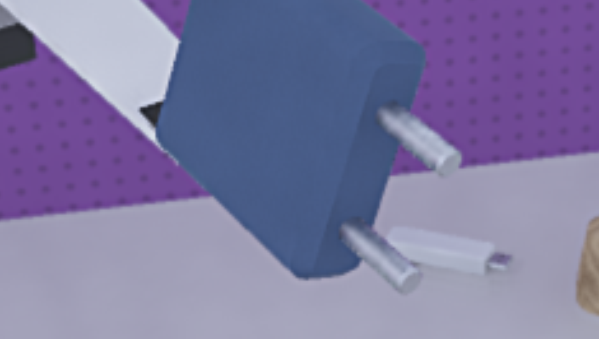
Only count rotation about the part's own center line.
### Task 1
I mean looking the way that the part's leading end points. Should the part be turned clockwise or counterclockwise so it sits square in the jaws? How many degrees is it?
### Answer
clockwise, 20°
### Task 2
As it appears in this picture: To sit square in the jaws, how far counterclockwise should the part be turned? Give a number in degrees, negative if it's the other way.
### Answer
20
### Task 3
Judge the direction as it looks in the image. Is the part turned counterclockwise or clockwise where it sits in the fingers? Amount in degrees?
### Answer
clockwise, 20°
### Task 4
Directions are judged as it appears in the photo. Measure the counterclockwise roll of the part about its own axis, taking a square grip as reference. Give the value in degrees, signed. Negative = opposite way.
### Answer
-20
